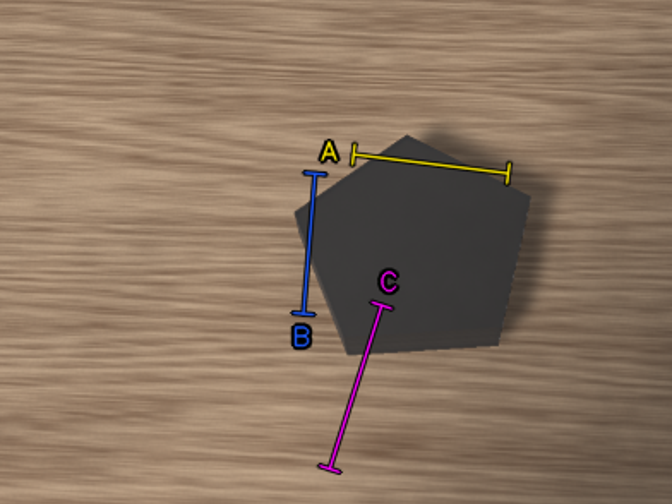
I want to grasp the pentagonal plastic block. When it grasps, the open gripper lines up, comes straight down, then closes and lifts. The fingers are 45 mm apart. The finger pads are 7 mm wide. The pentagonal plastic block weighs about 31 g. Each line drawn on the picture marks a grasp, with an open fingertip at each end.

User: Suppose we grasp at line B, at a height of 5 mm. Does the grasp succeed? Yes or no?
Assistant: No
